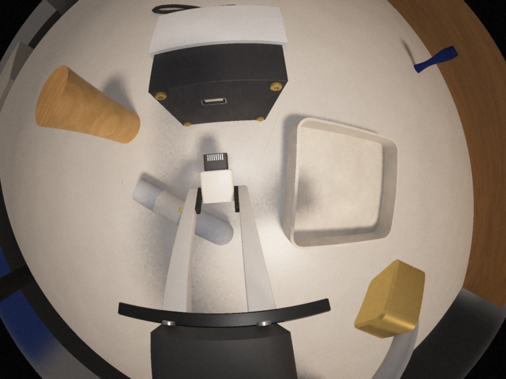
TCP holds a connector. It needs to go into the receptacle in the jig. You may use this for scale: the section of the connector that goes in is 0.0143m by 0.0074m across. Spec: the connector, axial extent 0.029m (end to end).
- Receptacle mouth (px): [214, 101]
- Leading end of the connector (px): [215, 154]
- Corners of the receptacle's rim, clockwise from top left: [201, 100], [225, 98], [225, 103], [203, 105]
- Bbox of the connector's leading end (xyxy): [202, 152, 227, 155]
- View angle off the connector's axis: 83°
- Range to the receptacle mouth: 11.7 cm
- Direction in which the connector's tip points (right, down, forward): [-0.07, -0.99, -0.09]
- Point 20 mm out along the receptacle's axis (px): [214, 131]
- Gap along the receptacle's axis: 35 mm
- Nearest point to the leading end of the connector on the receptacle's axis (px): [215, 154]
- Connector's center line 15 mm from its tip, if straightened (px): [217, 178]
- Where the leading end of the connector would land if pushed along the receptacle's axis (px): [213, 101]
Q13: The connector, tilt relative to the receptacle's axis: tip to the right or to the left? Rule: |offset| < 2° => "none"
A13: none
